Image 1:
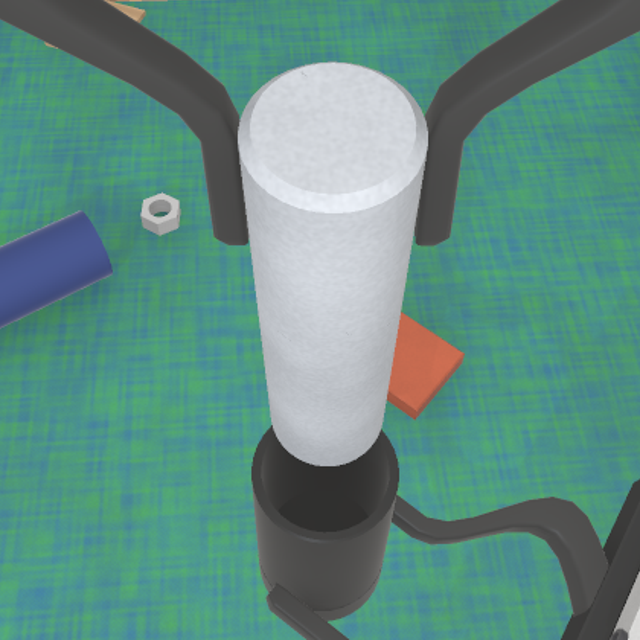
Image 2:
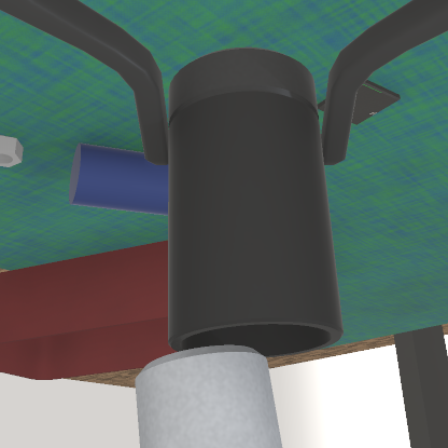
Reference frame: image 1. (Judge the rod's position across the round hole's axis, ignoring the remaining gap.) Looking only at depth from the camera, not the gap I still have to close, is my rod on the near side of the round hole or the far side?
It's on the far side.
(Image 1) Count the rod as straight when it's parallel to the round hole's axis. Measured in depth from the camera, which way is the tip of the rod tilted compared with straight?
Away from the camera
